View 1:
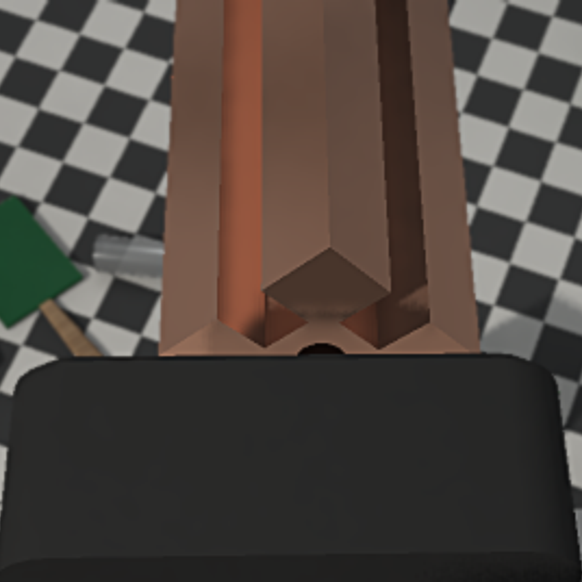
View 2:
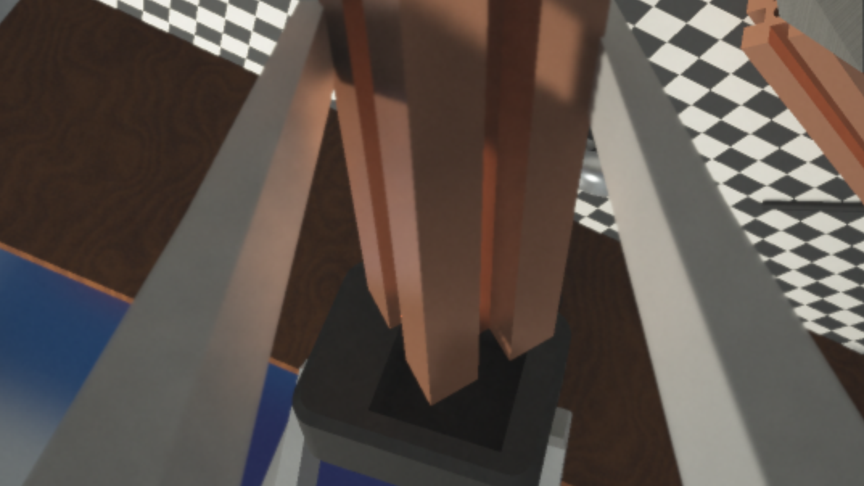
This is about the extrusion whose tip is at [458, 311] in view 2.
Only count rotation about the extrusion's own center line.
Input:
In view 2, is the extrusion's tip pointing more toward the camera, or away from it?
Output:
away
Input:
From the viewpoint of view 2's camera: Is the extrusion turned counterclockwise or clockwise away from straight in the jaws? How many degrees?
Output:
counterclockwise, 29°
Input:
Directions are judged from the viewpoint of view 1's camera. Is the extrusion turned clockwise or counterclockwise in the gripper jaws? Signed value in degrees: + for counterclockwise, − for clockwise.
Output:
-29
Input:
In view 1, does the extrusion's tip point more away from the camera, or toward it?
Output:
toward
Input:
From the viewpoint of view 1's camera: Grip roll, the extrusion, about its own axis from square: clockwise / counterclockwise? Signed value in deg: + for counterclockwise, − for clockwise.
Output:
-29
